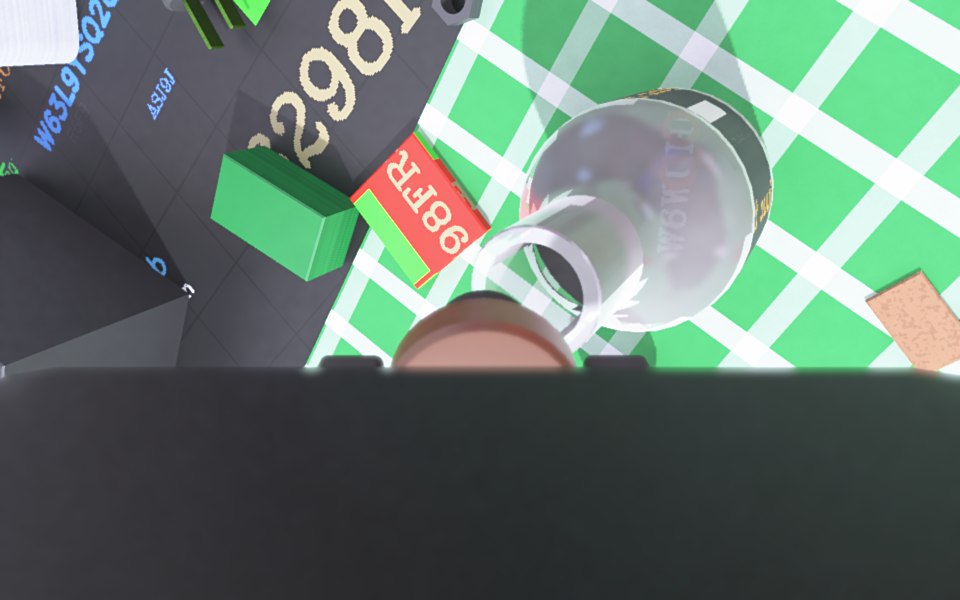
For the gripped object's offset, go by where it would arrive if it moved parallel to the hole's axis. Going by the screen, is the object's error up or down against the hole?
The error is down on the screen.
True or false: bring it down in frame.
False
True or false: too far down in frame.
True
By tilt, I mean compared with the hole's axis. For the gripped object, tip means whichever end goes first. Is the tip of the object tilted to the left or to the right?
The tip is tilted to the left.
